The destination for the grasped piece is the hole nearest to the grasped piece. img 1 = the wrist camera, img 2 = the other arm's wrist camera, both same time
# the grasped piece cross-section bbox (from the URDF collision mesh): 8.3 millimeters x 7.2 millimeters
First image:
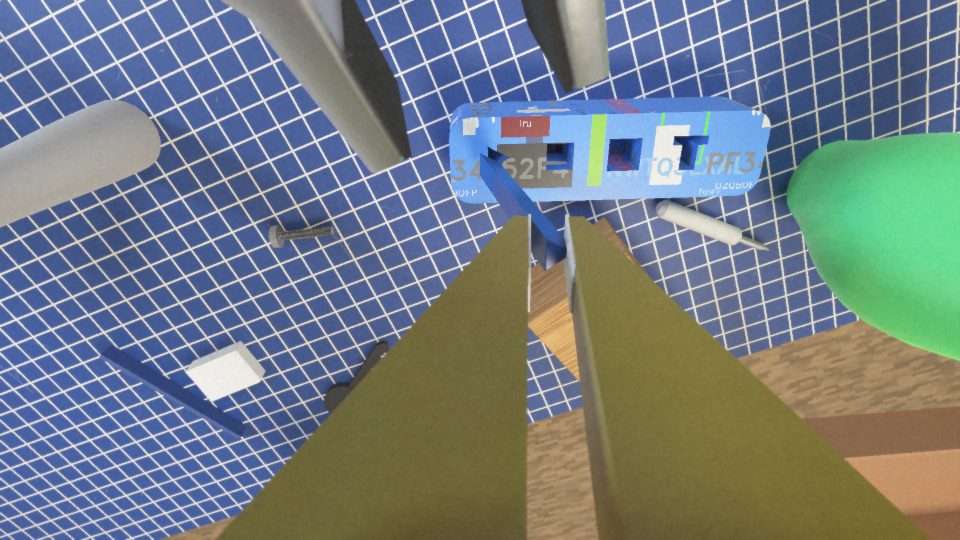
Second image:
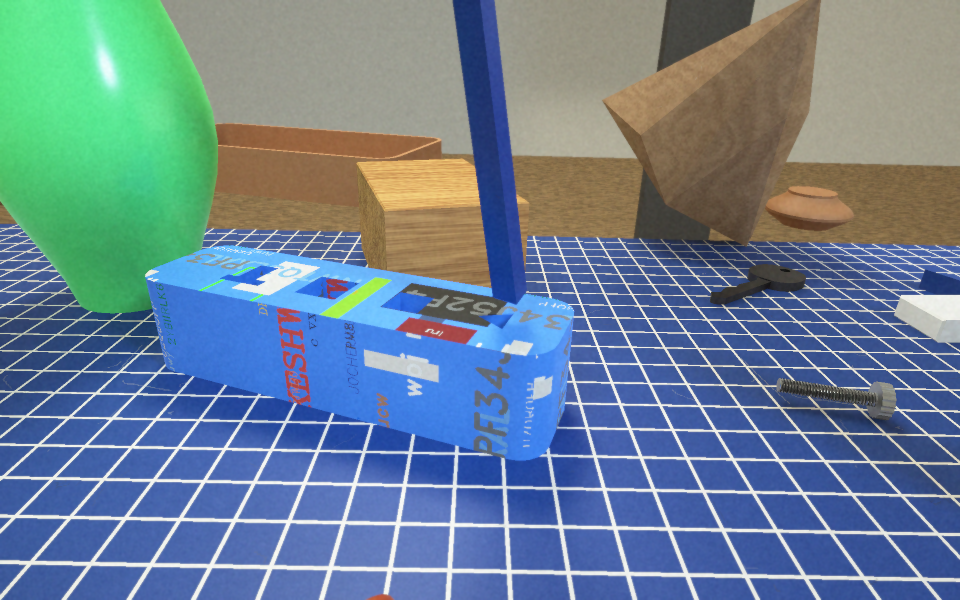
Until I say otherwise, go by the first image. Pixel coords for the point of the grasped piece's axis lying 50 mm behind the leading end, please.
x=523, y=212
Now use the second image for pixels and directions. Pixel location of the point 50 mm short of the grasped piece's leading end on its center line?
x=484, y=68
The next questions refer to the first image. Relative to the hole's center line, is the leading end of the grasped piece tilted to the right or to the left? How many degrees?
Left, 9 degrees
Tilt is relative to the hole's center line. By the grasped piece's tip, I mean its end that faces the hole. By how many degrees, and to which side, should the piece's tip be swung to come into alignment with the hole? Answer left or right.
9 degrees, right
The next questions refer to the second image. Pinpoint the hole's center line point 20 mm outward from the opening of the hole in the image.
x=500, y=238
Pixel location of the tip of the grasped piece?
x=512, y=298
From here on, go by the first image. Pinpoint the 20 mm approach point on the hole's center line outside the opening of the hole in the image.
x=498, y=175
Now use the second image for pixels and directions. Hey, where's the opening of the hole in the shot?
x=497, y=318
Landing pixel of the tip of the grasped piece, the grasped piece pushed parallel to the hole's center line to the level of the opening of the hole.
x=511, y=321
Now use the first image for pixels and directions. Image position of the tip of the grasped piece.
x=486, y=163
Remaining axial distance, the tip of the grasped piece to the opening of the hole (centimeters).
0.6 cm
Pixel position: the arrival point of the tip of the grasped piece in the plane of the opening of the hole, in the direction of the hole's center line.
x=485, y=159
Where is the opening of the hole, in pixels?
x=494, y=158
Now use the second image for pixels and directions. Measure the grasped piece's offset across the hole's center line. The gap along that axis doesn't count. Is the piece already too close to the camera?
Yes
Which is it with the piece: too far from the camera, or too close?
Too close to the camera, 1 mm.
